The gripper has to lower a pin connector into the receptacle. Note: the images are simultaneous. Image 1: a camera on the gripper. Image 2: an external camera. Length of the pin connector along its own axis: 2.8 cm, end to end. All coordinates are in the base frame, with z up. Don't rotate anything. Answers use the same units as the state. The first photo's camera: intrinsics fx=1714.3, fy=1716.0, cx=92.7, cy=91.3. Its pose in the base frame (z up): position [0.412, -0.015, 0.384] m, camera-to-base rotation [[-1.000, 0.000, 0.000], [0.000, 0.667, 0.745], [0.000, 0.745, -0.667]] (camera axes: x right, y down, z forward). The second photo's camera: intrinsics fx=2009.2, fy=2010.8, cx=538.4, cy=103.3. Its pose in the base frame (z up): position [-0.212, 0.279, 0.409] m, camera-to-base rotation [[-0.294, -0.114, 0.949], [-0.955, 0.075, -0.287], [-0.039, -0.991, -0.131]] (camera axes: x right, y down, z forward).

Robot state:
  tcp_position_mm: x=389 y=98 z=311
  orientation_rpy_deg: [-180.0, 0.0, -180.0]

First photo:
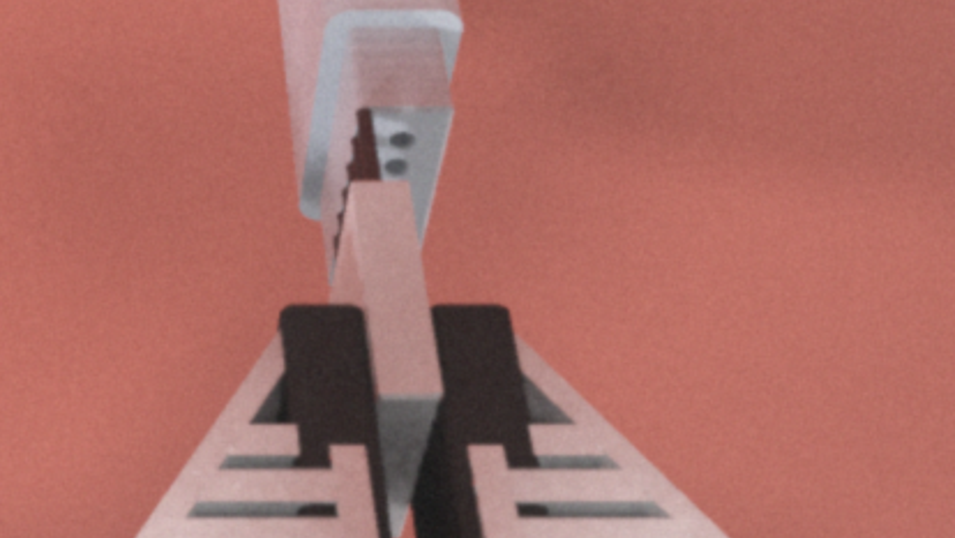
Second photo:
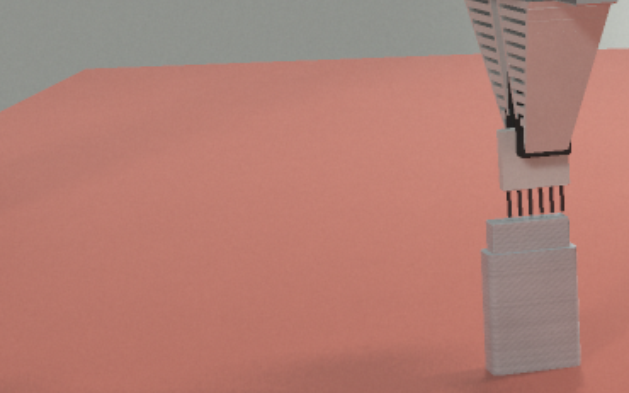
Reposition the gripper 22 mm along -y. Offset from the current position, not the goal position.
x=0 y=-22 z=0
